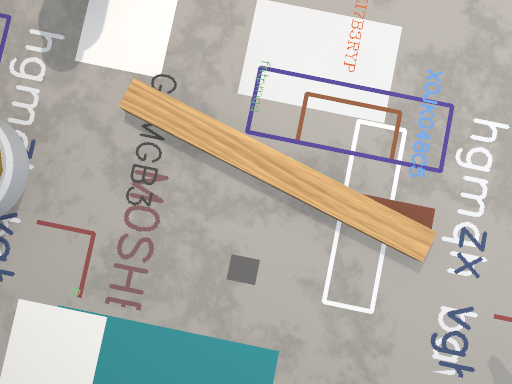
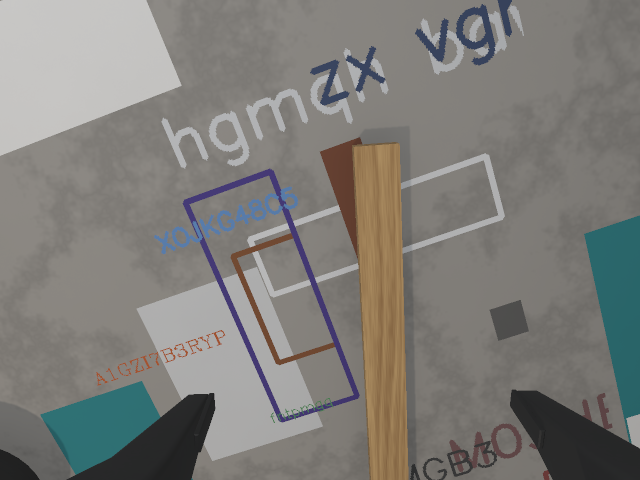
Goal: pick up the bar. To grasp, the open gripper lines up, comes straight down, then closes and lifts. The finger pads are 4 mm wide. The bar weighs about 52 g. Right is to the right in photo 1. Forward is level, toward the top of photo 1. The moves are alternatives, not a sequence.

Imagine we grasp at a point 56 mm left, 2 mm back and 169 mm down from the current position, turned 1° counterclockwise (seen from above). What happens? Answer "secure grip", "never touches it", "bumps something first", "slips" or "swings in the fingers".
secure grip

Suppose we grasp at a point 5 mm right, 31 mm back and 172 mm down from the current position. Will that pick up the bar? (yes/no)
yes

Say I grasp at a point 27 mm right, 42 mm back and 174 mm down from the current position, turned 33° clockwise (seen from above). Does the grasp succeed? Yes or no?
No

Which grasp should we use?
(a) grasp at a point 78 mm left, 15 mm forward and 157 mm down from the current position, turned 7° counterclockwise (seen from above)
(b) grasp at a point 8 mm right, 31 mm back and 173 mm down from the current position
(b)

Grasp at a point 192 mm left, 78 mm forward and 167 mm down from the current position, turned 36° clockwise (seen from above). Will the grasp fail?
Yes

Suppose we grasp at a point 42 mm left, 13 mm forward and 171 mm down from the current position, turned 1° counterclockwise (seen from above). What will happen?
It's held firmly, and lifts cleanly.

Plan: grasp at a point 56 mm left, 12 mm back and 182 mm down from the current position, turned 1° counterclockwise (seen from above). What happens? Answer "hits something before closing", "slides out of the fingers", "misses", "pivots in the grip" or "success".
hits something before closing

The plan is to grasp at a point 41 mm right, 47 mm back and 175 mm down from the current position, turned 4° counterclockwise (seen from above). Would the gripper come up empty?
Yes.

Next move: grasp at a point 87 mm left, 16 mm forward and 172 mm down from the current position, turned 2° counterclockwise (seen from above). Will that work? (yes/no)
yes

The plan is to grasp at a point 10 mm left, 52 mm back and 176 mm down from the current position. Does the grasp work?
No

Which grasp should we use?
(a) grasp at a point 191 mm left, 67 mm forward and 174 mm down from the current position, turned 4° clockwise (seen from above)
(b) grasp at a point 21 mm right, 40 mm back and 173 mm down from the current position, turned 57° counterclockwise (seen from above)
(a)
